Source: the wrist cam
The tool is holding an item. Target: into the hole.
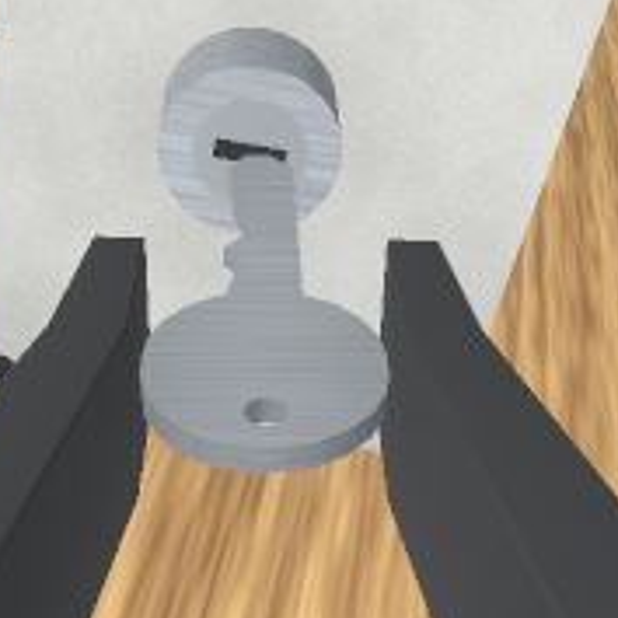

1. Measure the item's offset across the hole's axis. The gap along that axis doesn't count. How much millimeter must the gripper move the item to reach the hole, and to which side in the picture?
1 mm to the left
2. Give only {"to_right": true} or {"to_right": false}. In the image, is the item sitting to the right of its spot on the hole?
{"to_right": true}
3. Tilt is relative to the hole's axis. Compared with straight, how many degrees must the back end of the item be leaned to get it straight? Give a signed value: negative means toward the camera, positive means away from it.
-2.3°
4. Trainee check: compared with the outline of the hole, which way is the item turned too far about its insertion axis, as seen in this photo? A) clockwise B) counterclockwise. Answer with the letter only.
B
